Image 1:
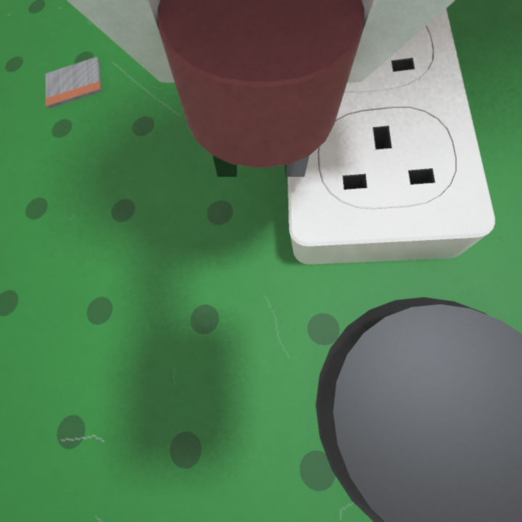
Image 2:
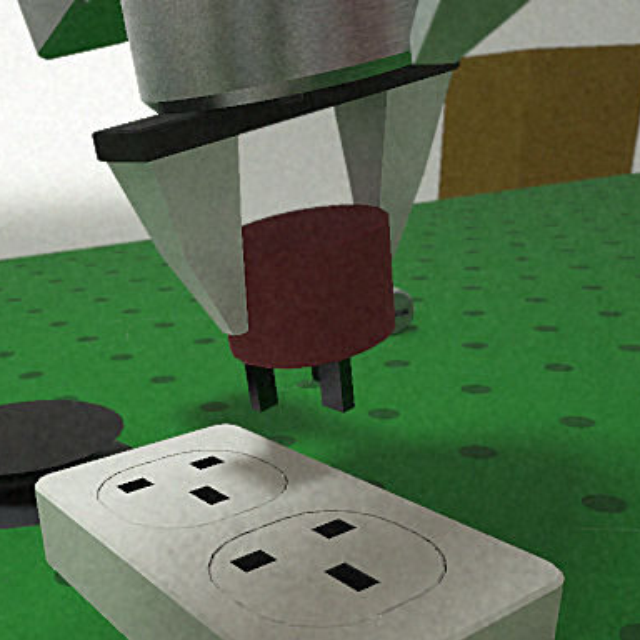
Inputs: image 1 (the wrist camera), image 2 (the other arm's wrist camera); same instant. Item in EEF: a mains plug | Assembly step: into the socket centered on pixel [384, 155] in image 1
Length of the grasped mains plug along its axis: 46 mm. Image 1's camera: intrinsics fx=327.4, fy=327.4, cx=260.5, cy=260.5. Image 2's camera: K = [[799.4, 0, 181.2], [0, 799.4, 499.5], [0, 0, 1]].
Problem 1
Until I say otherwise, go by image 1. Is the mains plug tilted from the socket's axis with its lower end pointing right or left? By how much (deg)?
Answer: 9° left
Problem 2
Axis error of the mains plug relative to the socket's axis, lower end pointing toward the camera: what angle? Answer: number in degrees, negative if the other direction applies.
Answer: 1
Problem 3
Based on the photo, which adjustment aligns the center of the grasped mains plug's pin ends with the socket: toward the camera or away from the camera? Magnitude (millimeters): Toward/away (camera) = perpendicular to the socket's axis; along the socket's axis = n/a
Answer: 5 mm away
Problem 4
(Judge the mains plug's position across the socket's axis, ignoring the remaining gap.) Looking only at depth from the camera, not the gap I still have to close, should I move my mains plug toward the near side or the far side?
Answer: Toward the far side.
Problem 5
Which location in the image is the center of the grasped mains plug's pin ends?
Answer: (261, 147)
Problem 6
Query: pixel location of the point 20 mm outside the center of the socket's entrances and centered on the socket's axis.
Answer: (398, 114)
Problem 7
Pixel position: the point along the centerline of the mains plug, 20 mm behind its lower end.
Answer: (261, 102)
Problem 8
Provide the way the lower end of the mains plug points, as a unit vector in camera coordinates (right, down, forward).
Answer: [0.00, 0.30, 0.95]
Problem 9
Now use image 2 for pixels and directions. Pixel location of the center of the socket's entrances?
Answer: (192, 485)
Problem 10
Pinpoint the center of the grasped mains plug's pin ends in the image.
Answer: (319, 400)
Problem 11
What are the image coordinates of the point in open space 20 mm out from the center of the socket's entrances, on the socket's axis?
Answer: (187, 409)
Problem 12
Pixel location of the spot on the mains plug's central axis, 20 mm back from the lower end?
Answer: (311, 329)
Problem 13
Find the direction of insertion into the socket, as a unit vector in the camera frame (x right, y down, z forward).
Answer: [0.06, 0.90, 0.43]
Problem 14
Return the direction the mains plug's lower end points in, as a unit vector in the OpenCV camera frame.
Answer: [0.19, 0.85, 0.50]
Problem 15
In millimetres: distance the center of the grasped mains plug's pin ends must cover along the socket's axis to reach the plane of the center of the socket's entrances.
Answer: 12 mm
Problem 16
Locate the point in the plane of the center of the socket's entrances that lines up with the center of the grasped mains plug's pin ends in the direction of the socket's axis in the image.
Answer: (318, 442)
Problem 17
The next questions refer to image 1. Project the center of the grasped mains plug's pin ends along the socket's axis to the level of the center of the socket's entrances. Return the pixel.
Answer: (265, 167)
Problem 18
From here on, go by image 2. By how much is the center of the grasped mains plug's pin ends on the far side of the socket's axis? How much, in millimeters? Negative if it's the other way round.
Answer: 26
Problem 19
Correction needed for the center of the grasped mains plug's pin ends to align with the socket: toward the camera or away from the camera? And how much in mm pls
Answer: 26 mm toward
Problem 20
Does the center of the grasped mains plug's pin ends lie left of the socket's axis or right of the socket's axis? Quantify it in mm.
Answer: 33 mm right
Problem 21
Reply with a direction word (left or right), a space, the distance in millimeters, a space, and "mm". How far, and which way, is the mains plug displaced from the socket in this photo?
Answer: right 33 mm
